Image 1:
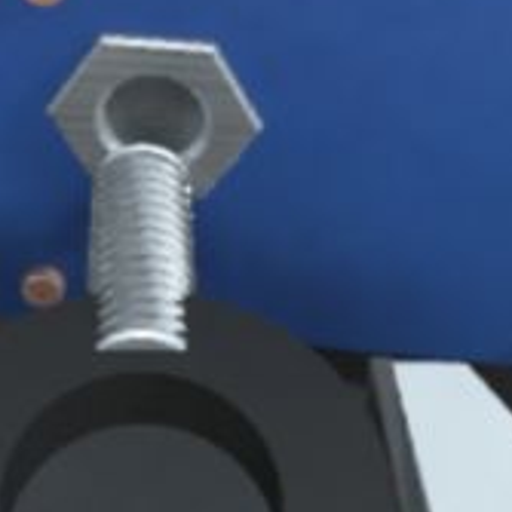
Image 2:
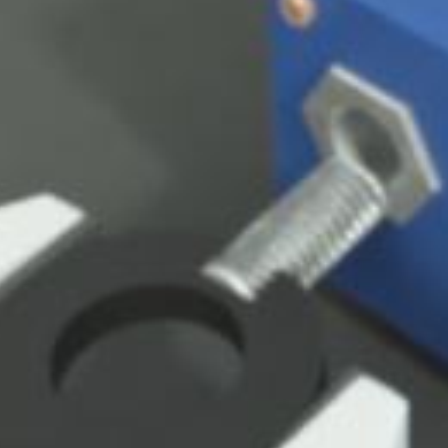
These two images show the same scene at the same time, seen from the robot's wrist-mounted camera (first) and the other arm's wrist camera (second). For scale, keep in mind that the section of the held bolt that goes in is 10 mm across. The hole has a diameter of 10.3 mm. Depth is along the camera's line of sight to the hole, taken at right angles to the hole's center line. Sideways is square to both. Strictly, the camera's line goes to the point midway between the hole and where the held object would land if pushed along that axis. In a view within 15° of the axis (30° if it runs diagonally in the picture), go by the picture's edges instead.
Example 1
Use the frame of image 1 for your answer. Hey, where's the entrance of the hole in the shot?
[153, 122]
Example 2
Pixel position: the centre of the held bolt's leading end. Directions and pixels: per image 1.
[141, 180]
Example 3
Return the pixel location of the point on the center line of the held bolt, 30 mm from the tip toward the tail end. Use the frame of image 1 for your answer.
[141, 449]
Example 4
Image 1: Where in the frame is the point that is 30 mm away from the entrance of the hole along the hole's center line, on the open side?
[125, 378]
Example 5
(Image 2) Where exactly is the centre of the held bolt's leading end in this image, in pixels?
[354, 188]
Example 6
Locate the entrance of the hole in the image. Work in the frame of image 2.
[365, 148]
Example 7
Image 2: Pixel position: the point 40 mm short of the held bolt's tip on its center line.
[123, 397]
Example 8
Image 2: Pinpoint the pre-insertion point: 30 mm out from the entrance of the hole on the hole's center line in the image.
[178, 288]
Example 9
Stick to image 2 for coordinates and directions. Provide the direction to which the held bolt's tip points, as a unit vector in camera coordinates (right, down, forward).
[0.59, -0.51, 0.62]
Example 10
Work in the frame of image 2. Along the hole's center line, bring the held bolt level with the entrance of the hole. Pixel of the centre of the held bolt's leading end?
[359, 185]
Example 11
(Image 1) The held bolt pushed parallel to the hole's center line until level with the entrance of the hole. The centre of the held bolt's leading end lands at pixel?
[141, 173]
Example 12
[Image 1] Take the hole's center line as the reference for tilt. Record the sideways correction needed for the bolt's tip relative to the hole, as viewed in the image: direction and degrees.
Right, 5°
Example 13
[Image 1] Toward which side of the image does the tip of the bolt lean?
Left
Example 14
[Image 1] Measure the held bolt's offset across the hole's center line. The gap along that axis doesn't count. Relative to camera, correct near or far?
Near
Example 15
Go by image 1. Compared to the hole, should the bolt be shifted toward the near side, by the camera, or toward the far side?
Toward the near side, 6.7 mm.
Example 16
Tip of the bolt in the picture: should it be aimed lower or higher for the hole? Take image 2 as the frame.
lower
